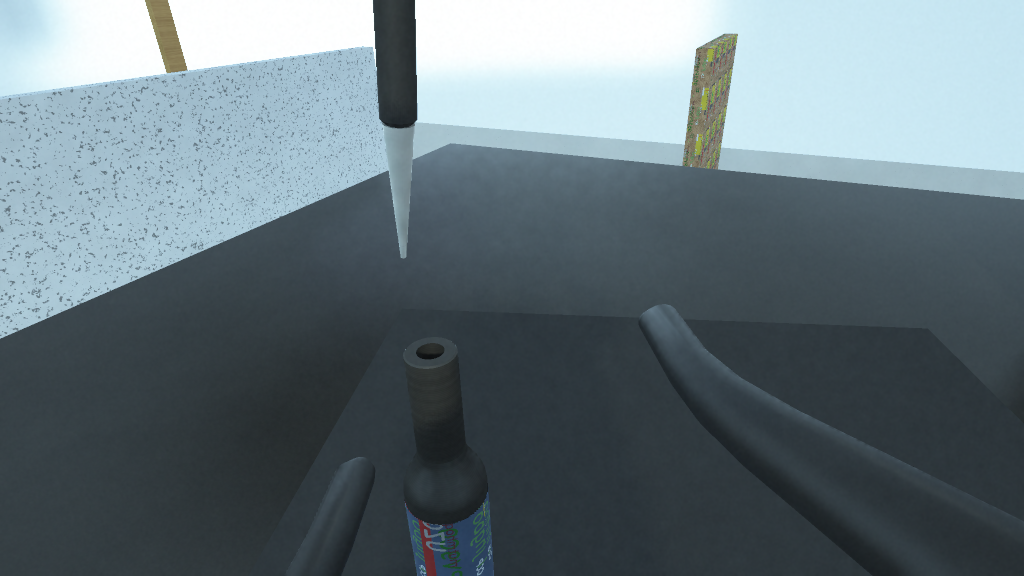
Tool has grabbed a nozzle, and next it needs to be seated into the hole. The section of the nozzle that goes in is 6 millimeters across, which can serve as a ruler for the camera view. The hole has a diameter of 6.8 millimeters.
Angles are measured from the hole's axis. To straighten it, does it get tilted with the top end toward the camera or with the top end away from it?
Top away
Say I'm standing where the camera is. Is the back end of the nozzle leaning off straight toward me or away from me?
Toward
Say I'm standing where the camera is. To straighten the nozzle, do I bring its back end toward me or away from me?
Away
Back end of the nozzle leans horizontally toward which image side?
Right
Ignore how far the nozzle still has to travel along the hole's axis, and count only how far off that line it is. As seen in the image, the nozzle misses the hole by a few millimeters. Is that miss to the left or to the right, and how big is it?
To the left, 3.4 mm
